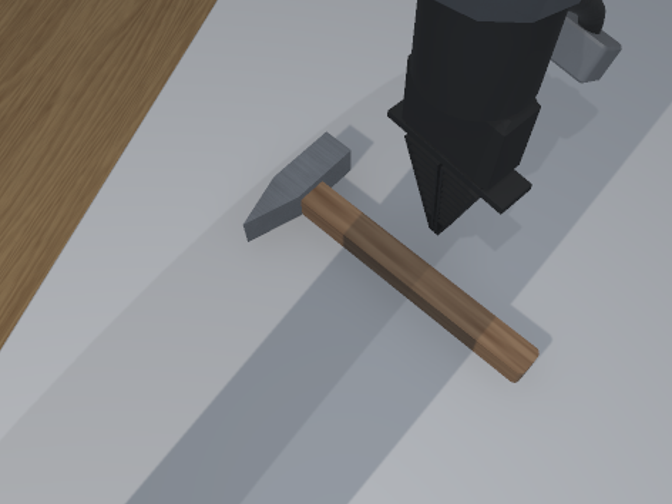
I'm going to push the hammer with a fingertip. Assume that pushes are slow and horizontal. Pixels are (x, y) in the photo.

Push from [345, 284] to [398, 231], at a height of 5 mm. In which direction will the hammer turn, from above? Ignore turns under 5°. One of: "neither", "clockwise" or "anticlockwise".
anticlockwise
